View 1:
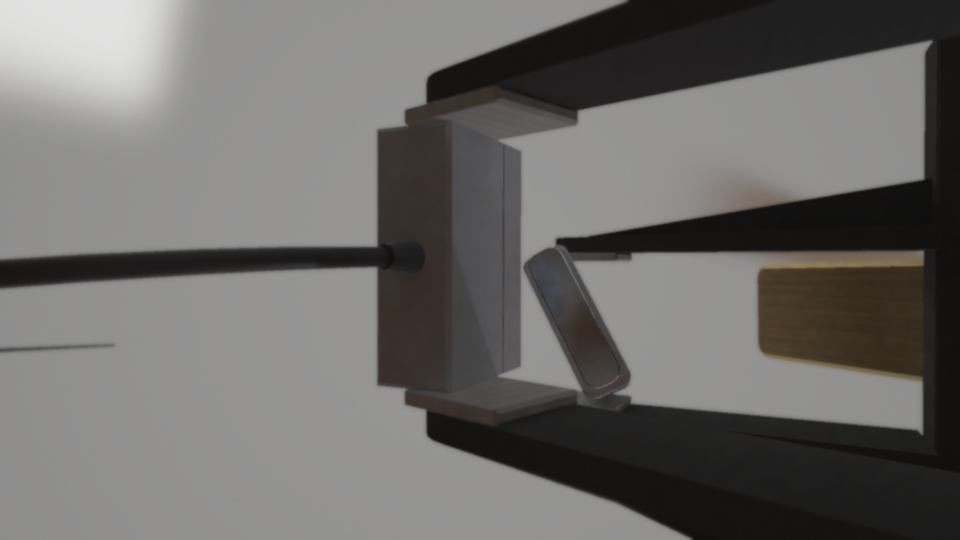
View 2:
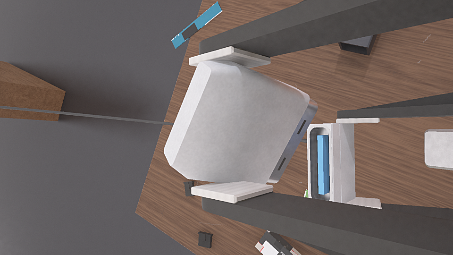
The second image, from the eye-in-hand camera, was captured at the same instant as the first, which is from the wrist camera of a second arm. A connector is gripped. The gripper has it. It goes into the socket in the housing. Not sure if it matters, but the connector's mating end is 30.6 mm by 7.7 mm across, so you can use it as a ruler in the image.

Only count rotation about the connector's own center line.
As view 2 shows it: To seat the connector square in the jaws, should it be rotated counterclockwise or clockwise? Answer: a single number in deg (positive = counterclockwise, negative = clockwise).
27.5
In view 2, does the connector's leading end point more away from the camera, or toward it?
Away
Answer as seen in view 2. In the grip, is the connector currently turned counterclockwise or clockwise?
Clockwise
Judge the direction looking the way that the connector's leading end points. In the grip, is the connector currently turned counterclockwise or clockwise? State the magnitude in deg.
27.5° clockwise
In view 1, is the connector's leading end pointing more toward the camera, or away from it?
Toward
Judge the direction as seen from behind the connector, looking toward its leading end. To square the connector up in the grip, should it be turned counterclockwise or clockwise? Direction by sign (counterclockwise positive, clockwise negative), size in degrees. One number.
27.5
